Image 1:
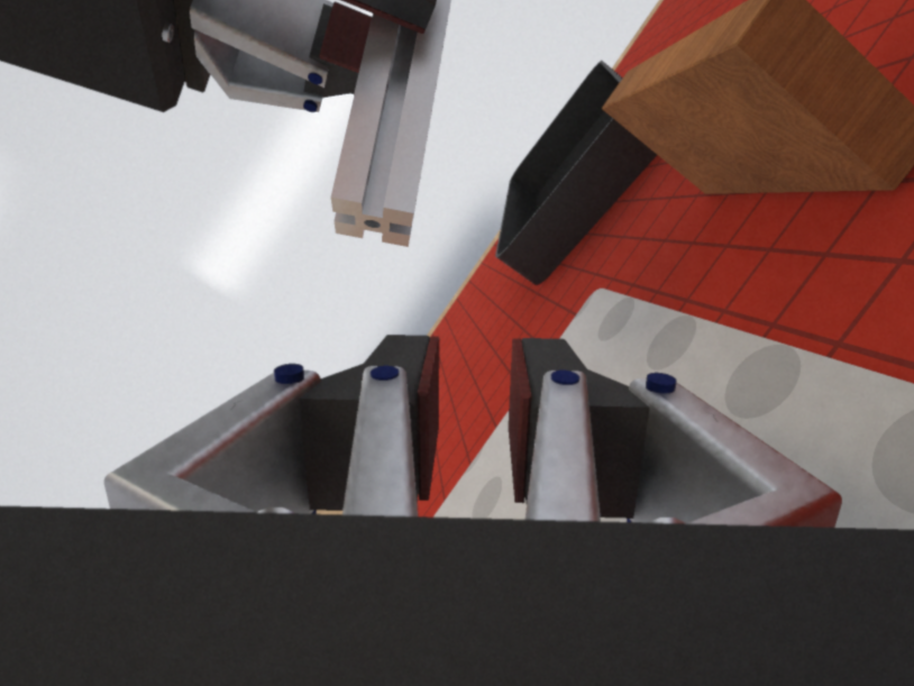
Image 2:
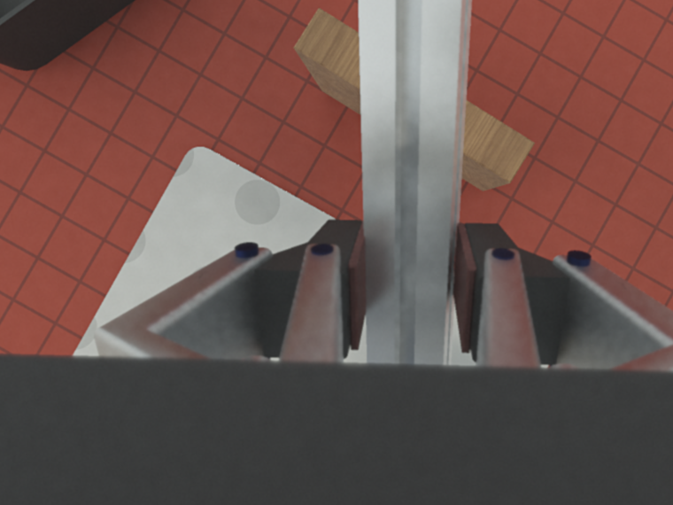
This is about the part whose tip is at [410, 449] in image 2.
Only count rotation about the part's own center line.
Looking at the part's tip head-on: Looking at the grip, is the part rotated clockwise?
No

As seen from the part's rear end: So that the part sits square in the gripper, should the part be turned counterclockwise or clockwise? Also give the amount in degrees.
Counterclockwise, 12 deg

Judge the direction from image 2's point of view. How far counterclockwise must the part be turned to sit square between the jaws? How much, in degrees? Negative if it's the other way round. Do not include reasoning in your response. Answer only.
+12
